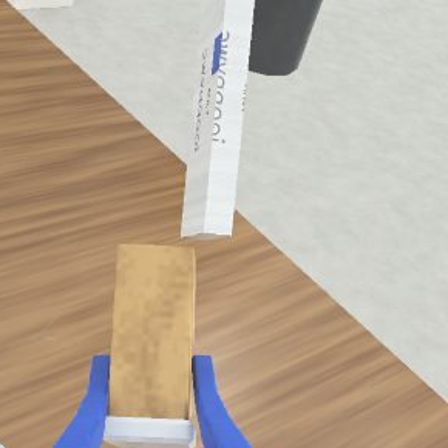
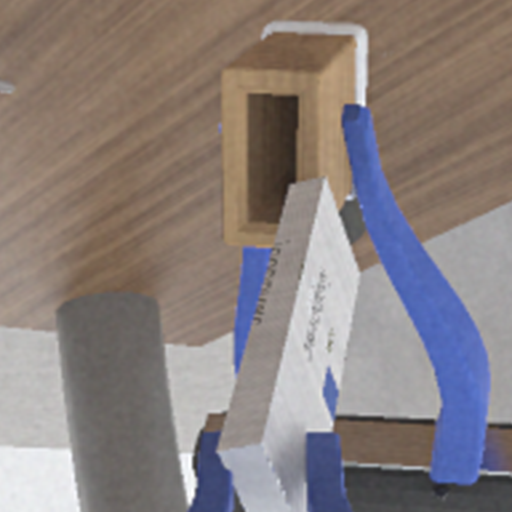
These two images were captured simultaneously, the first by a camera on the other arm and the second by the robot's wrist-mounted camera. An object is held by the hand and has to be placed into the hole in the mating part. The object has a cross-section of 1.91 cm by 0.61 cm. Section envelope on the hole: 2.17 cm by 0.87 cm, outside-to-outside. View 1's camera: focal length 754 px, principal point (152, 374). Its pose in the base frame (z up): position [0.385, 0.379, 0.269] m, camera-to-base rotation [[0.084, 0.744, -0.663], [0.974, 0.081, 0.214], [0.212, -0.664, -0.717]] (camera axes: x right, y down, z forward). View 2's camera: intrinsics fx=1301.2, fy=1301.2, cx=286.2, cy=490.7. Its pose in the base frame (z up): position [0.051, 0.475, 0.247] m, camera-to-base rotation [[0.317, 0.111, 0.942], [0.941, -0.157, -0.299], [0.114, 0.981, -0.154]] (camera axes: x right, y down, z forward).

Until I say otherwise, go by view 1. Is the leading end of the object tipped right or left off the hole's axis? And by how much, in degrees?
Left, 3°
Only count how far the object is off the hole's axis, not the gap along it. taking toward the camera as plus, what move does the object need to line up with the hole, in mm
-10.1 mm
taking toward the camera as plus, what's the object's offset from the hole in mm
+10.1 mm
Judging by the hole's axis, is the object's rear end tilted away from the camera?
No
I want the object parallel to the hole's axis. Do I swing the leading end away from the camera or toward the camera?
Toward
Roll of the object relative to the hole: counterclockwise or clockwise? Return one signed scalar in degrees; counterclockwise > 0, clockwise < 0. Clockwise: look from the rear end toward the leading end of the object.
17
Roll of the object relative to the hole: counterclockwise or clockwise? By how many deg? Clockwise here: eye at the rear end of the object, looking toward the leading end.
Counterclockwise, 17°
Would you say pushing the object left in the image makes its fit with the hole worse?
No
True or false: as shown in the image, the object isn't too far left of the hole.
True
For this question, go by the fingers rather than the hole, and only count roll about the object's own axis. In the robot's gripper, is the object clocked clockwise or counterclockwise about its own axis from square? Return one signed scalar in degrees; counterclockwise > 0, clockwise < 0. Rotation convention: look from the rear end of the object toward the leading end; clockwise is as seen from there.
20
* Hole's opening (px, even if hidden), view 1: (159, 264)
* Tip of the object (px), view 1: (204, 237)
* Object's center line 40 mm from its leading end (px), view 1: (222, 49)
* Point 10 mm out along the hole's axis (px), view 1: (161, 223)
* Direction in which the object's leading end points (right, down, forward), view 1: [-0.09, 0.99, 0.10]
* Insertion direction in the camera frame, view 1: [-0.05, 0.99, -0.14]
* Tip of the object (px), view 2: (326, 229)
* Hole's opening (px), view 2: (270, 162)
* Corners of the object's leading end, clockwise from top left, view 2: (290, 184), (325, 175), (360, 273), (326, 281)
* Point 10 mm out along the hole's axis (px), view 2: (257, 177)
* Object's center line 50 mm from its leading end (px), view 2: (284, 417)
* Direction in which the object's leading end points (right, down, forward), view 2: [0.14, -0.67, 0.73]
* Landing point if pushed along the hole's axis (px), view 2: (329, 223)
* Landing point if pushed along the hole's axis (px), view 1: (203, 253)
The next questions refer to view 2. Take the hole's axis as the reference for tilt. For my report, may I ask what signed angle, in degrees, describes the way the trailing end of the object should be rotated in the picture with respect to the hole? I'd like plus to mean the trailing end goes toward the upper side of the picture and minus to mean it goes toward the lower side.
+14°
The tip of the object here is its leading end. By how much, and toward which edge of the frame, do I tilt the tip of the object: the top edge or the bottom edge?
14° toward the bottom edge
